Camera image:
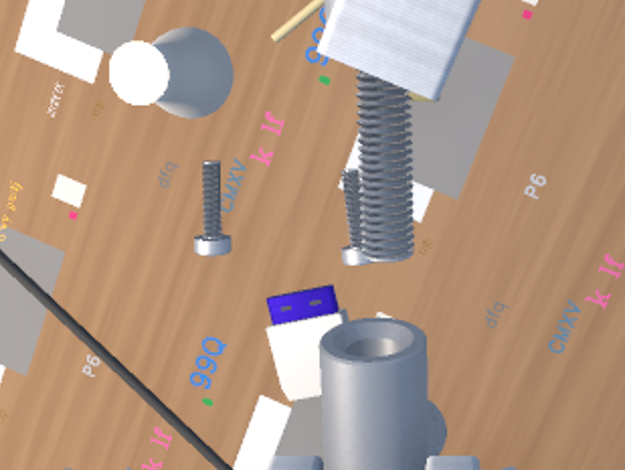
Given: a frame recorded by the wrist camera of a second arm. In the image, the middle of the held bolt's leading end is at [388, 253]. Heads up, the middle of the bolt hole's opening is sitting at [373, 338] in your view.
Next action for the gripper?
Shift the held bolt 2.6 mm to the left and 3.6 mm toward the viewer. Then slide it straight in.
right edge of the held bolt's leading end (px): [413, 253]
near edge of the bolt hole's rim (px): [373, 351]
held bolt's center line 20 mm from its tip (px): [384, 120]
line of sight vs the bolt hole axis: 65°
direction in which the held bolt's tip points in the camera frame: [0.00, 0.96, 0.29]

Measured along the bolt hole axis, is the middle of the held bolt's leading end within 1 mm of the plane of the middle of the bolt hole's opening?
no
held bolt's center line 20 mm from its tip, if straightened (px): [384, 120]
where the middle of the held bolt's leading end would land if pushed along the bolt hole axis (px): [390, 327]
